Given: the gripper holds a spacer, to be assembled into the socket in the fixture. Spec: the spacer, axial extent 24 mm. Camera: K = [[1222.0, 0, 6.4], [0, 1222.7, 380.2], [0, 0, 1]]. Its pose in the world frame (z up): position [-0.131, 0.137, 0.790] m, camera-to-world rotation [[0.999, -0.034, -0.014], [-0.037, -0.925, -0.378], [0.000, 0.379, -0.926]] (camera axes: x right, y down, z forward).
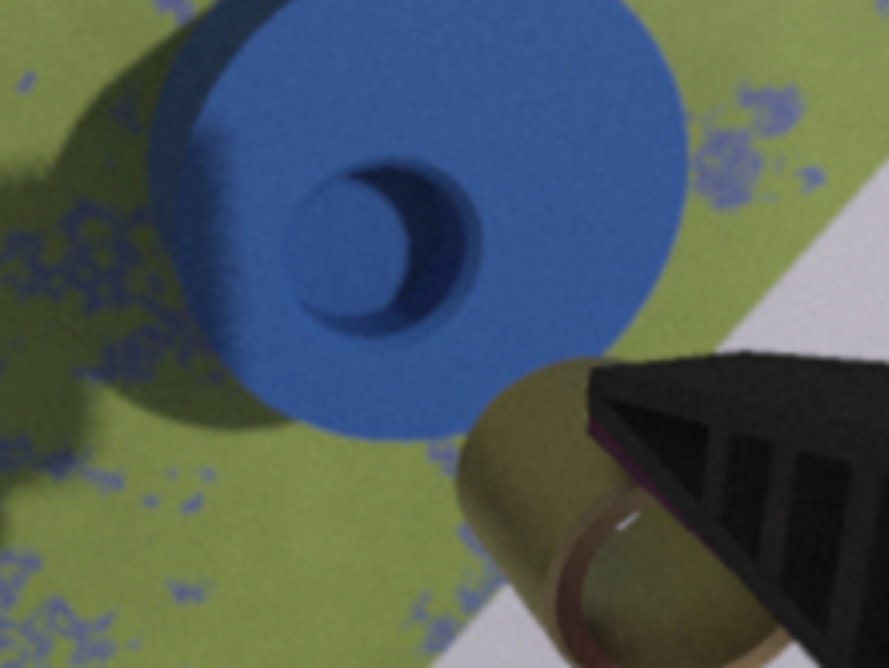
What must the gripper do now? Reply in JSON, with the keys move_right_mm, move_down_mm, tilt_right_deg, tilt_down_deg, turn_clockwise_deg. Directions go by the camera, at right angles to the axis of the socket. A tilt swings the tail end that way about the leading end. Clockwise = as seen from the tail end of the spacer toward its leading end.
{"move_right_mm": 1.3, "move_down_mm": 0.1, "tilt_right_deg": 0, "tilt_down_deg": 0, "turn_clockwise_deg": 0}
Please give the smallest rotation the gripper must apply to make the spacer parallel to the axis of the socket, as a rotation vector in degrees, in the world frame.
[0, 0, 0]
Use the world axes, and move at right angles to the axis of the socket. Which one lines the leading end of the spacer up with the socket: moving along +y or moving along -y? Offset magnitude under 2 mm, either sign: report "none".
none
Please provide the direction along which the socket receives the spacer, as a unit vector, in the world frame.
[0.00, 0.00, -1.00]
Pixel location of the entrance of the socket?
(379, 258)
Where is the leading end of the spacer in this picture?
(575, 466)
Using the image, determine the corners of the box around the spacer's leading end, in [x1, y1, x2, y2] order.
[455, 356, 696, 569]
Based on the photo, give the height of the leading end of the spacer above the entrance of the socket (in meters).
0.0781
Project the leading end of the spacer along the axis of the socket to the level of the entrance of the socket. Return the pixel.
(372, 257)
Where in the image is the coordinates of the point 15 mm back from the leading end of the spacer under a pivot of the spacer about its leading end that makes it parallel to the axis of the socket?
(643, 536)
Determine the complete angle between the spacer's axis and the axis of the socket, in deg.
0.2
